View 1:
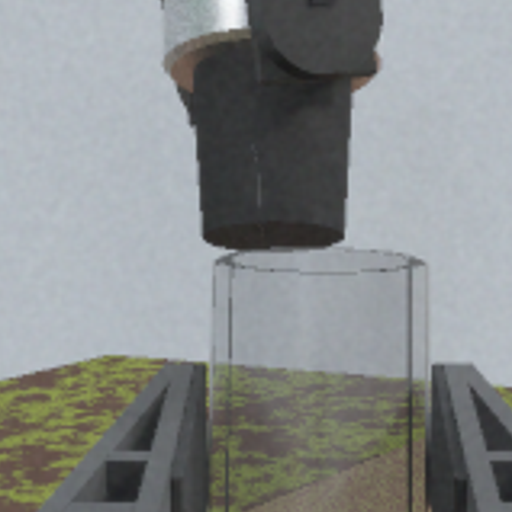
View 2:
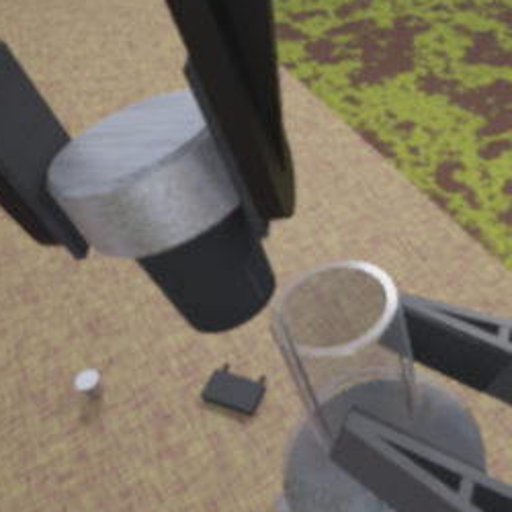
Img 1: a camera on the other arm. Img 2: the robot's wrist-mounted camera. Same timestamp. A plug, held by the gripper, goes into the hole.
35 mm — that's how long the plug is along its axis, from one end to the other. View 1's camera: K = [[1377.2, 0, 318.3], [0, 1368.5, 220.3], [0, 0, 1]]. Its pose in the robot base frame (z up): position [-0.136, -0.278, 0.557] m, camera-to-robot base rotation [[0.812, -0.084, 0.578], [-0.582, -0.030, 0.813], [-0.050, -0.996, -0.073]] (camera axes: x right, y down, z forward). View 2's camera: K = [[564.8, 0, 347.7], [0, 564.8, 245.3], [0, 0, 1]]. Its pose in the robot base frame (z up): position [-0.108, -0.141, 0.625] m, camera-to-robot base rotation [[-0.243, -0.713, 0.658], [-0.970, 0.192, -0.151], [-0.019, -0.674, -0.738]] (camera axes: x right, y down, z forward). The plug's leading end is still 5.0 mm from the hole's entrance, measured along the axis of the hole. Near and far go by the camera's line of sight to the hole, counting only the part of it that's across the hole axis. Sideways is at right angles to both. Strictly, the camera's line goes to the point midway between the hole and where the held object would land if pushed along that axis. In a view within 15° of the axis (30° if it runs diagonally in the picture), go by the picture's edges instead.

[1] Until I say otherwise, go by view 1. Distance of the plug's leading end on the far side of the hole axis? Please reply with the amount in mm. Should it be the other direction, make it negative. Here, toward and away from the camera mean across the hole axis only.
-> 17
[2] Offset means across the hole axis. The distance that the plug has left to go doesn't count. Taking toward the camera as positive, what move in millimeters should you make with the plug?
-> 17 mm
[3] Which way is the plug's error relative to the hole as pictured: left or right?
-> Left
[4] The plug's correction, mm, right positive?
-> 6 mm
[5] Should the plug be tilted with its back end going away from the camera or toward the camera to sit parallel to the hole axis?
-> toward
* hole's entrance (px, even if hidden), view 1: (321, 261)
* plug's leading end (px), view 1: (273, 237)
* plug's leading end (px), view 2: (231, 296)
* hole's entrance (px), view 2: (332, 304)
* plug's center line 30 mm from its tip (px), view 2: (149, 160)
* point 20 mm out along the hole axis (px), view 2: (305, 219)
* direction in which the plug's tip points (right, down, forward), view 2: [0.29, 0.75, 0.60]
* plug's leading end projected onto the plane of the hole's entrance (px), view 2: (239, 314)
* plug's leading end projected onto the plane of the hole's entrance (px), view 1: (272, 277)
